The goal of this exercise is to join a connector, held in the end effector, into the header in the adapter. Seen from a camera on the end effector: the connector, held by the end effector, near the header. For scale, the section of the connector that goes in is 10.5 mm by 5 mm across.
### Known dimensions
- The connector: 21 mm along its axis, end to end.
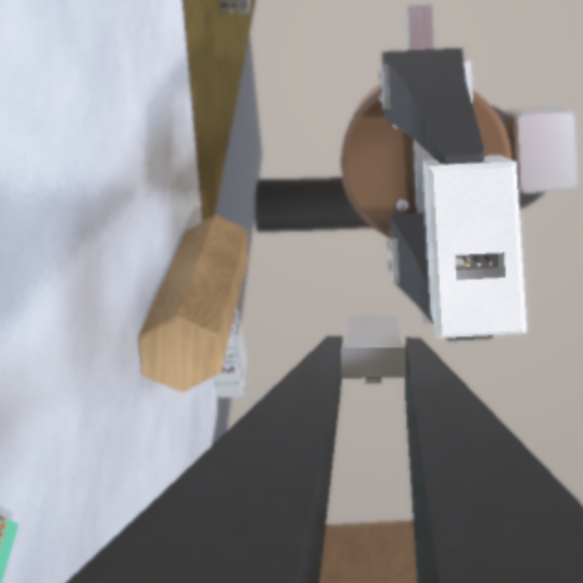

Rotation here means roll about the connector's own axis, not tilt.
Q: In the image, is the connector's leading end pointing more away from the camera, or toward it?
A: away

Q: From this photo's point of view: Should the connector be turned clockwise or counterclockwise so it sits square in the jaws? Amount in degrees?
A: clockwise, 1.5°
